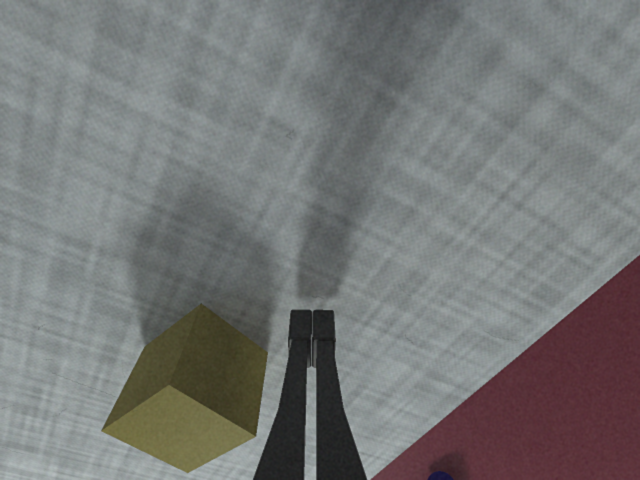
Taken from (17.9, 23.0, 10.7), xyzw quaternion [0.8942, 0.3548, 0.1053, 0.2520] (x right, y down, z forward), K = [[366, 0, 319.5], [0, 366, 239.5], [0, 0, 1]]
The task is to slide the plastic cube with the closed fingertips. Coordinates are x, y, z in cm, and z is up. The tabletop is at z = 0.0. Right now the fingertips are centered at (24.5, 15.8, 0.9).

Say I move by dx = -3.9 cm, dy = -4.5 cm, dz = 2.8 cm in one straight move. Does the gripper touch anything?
Yes

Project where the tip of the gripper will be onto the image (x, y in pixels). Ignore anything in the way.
(121, 404)

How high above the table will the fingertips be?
3.7 cm

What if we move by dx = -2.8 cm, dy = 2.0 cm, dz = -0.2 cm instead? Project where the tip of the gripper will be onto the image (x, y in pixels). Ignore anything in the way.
(288, 244)
